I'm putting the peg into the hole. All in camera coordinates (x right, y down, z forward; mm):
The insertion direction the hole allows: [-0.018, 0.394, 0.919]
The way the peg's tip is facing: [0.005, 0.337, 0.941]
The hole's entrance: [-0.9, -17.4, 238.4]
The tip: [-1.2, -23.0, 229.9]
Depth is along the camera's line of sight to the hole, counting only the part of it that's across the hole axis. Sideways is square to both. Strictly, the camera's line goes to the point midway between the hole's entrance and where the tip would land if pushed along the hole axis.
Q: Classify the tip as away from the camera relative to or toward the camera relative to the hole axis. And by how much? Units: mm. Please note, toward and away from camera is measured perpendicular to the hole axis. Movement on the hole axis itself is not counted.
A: away, 1.8 mm
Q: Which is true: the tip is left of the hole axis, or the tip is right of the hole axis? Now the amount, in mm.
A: left, 0.5 mm
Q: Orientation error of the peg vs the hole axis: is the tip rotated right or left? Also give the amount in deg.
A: right, 1°
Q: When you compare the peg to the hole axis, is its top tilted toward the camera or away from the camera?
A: toward
